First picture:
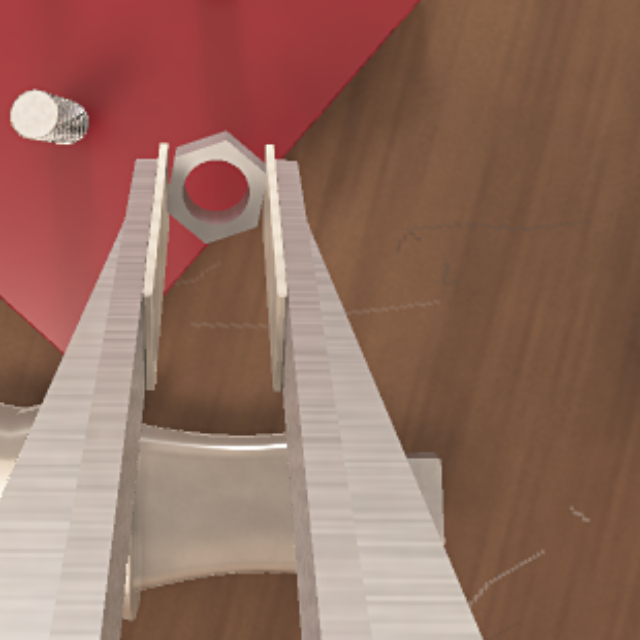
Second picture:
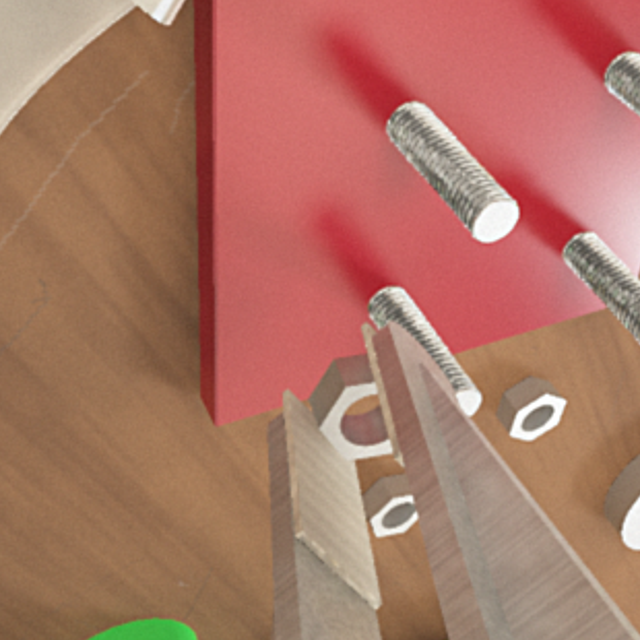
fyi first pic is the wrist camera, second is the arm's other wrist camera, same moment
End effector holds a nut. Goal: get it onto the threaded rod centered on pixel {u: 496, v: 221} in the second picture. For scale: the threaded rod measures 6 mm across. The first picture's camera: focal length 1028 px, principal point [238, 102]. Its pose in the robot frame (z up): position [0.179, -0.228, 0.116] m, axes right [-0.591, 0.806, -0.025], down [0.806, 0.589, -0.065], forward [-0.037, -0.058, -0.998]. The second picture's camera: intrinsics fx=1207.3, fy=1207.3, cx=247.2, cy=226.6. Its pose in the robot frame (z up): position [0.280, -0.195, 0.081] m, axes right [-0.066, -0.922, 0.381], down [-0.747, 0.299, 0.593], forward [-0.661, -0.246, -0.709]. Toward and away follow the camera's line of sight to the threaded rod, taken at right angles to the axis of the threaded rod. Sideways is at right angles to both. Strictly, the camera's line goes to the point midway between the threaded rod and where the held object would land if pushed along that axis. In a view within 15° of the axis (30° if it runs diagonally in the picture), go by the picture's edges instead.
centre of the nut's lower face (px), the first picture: [216, 180]
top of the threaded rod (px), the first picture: [34, 114]
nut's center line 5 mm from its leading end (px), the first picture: [216, 192]
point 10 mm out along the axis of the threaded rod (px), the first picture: [13, 109]
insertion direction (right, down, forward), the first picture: [0.02, 0.06, 1.00]
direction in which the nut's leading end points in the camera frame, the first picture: [-0.02, -0.17, 0.98]
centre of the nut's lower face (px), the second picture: [358, 389]
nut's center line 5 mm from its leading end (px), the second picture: [372, 419]
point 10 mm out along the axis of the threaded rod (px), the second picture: [546, 277]
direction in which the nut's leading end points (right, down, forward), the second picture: [-0.20, -0.50, 0.84]
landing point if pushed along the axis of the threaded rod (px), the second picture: [318, 327]
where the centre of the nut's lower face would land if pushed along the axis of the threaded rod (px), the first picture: [220, 179]
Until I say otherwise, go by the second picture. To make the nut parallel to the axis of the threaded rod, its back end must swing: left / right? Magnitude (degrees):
right, 5 degrees
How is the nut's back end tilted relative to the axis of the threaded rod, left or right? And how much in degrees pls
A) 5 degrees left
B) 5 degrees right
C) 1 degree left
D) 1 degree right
A
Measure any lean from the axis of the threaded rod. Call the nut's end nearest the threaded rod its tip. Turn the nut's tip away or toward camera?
toward
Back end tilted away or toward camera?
toward
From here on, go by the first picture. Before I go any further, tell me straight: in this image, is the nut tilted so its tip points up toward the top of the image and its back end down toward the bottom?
Yes
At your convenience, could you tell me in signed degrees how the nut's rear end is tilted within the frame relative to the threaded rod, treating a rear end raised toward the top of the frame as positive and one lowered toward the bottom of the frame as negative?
-14°
